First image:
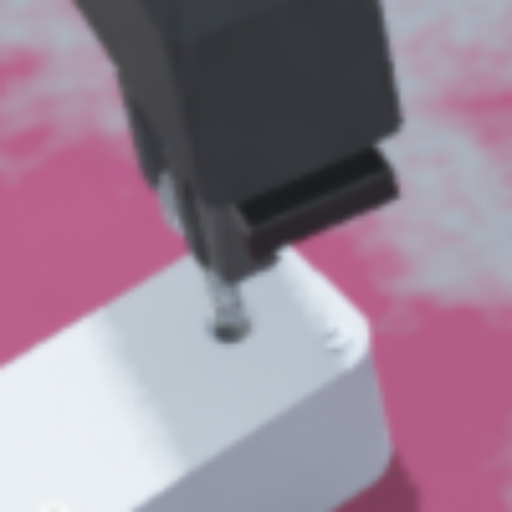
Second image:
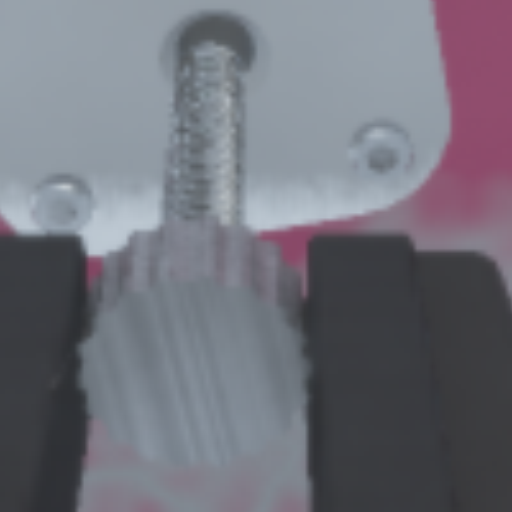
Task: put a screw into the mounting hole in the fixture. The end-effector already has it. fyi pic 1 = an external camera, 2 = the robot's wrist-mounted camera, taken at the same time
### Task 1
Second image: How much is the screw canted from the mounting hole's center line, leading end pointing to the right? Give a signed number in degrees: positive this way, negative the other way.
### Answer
-0.1
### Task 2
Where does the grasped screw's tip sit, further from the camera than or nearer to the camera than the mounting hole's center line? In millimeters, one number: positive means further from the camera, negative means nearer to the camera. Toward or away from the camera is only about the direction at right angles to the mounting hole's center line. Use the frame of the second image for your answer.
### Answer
-0.1
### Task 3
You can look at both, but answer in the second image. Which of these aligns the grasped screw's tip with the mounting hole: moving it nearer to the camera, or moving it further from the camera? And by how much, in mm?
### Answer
0.1 mm further
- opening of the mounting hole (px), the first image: (231, 324)
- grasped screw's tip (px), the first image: (230, 317)
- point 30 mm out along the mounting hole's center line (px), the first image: (198, 183)
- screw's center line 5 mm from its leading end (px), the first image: (224, 294)
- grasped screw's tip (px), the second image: (209, 72)
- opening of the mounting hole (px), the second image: (215, 59)
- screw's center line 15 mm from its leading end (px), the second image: (202, 208)
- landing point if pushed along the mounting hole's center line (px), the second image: (210, 58)
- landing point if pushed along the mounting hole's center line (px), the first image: (232, 325)
